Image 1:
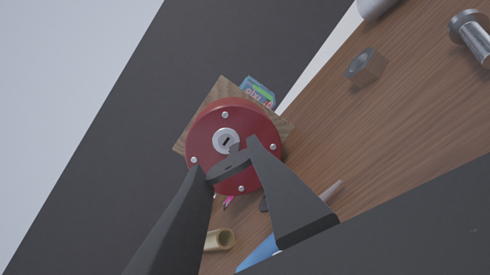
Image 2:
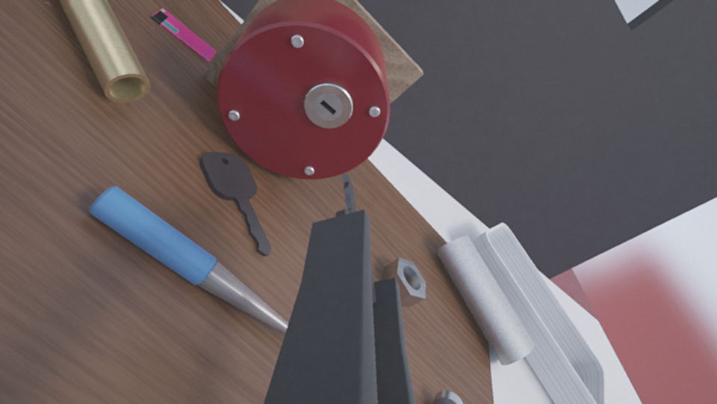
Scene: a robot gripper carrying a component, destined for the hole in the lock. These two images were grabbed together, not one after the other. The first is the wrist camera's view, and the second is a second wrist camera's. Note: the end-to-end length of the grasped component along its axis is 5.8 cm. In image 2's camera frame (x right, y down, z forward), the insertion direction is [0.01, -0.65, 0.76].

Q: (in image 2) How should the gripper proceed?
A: Tilt the component's rear end 5° left and 3° to the far side, pivoting on its tip. Turn it 27° counterclockwise, as seen from its rear end. Shift the component 10.9 mm left and 7.3 mm to the near side. Then slide it straight in.
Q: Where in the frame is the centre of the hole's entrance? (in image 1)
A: (226, 141)
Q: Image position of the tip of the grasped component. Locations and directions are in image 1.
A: (235, 144)
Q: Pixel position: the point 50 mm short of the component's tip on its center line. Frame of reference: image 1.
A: (230, 168)
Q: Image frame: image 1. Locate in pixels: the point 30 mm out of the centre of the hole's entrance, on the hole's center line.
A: (225, 153)
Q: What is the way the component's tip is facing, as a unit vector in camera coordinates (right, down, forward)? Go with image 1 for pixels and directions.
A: [0.01, -0.20, 0.98]
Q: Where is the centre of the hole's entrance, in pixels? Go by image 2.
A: (328, 107)
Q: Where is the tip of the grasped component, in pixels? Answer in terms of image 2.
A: (347, 177)
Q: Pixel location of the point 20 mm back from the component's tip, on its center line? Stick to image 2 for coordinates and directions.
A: (350, 207)
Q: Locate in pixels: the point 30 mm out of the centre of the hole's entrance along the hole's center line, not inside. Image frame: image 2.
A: (323, 141)
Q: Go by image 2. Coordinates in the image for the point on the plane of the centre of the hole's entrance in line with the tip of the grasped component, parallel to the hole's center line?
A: (349, 123)
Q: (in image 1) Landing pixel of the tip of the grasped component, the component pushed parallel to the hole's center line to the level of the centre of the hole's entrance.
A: (234, 128)
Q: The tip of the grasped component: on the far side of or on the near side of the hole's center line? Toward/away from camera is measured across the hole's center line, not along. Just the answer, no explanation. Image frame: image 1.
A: Near side
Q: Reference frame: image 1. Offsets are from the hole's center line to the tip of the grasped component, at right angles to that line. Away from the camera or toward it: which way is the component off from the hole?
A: toward
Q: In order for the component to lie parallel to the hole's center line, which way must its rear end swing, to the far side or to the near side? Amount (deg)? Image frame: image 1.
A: Far side, 5°
